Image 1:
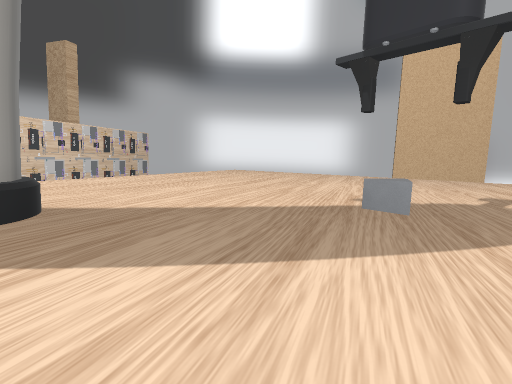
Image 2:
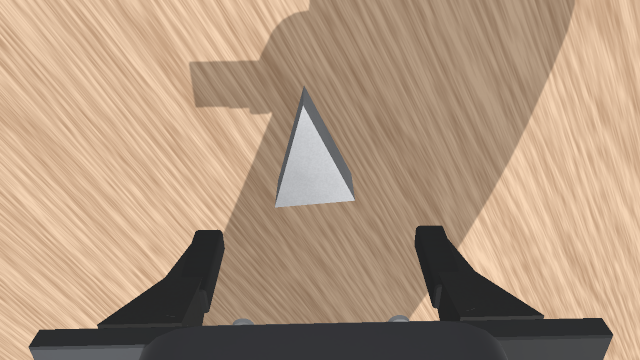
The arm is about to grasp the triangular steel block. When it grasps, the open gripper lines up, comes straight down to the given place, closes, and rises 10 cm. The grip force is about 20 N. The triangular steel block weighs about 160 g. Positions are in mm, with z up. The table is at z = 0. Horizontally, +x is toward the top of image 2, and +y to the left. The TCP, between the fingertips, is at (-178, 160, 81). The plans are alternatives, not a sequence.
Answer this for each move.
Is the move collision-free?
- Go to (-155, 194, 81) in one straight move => Yes
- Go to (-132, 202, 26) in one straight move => Yes
